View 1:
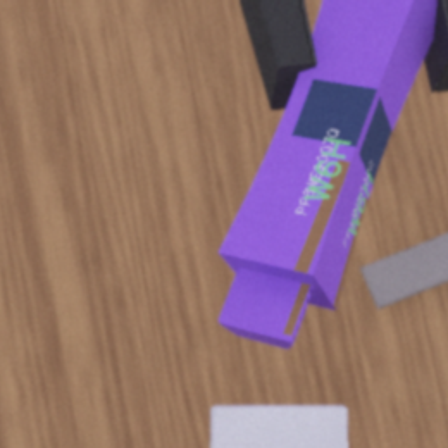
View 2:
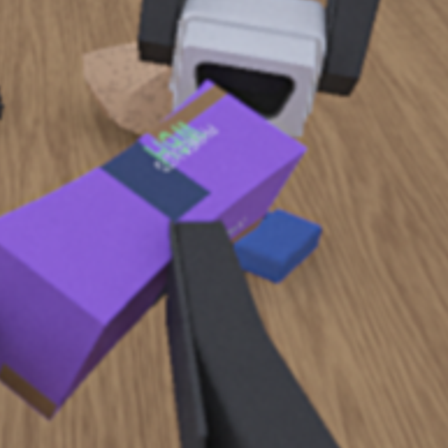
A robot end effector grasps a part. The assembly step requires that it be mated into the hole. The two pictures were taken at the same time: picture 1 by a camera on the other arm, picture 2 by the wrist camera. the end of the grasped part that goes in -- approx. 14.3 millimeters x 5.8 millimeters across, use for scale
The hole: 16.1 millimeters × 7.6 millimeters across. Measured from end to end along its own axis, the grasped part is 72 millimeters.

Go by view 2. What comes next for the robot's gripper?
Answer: Tilt the part's back end 20° right and 2° farther from the camera, pivoting on its tip. Roll it 18° counterclockwise, as seen from its back end. Shift the part 3.5 mm left and 1.5 mm closer to the camera. Then guide it straight in.
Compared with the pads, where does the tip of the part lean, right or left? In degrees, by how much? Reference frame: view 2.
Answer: Right, 30°
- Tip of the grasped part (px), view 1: (258, 337)
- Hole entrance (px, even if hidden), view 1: (279, 413)
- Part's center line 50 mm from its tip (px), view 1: (354, 84)
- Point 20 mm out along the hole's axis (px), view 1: (279, 299)
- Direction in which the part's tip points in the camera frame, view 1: [-0.34, 0.93, -0.14]
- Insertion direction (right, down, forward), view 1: [0.00, 0.99, -0.17]
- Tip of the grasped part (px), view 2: (258, 134)
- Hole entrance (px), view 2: (242, 91)
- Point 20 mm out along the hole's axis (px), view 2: (235, 139)
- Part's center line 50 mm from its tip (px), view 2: (108, 252)
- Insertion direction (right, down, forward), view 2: [0.19, -0.40, 0.90]
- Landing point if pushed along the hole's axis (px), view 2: (262, 102)
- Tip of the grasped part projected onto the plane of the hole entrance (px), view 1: (258, 414)
